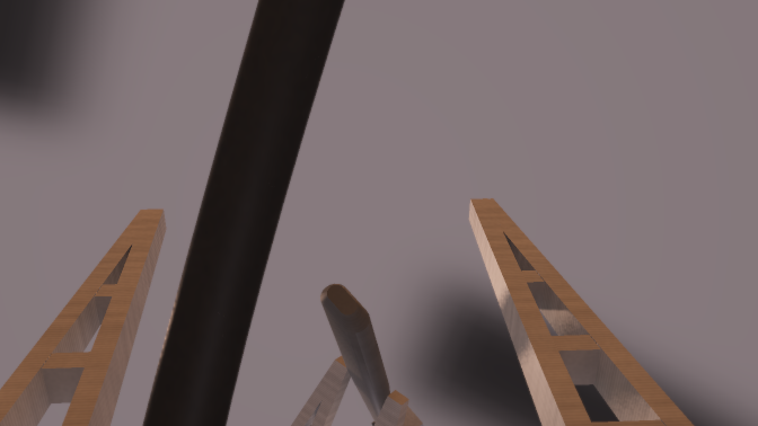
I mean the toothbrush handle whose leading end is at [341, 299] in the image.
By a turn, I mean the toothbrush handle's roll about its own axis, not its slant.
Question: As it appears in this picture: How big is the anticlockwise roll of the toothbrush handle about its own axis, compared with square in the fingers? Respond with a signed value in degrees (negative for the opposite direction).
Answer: -16

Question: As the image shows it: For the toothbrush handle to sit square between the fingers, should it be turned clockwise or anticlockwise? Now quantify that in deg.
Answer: anticlockwise, 16°

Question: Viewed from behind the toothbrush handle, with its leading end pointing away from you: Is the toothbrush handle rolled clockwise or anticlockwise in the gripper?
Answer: anticlockwise

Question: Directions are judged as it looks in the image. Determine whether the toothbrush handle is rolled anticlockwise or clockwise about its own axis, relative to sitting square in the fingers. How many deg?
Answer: clockwise, 16°
